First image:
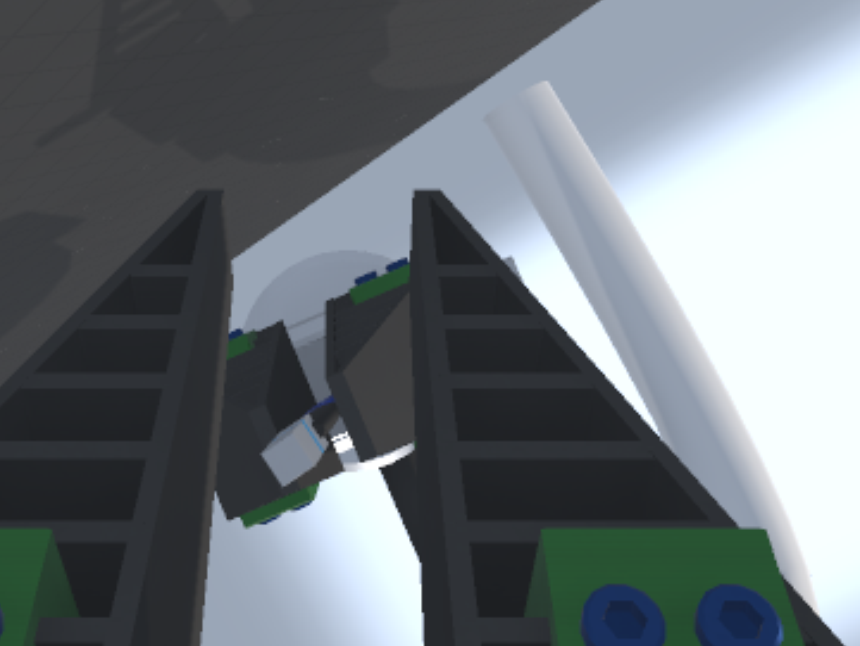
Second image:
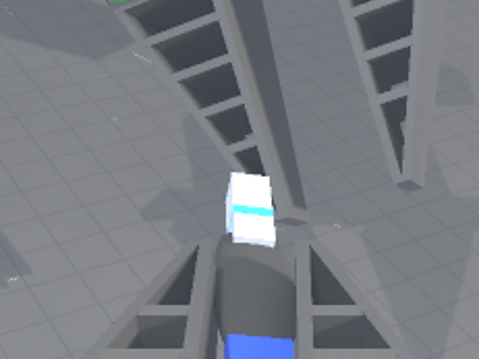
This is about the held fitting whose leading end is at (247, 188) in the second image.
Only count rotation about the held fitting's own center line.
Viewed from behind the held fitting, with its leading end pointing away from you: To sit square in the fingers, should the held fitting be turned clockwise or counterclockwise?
Counterclockwise
